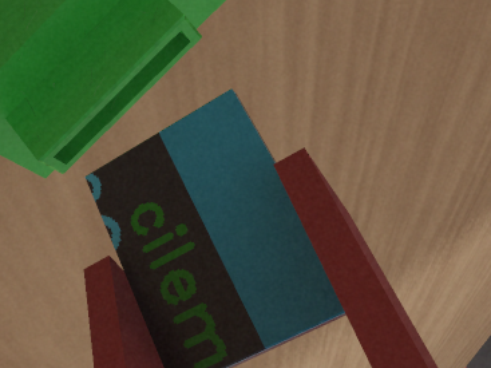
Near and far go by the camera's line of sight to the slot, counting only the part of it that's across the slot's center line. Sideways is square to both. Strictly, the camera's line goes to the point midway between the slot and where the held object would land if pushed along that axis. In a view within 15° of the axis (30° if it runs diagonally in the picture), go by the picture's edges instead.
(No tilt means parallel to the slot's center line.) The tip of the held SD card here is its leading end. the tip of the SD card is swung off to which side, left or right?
right
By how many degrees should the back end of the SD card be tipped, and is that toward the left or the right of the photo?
15°, toward the right.
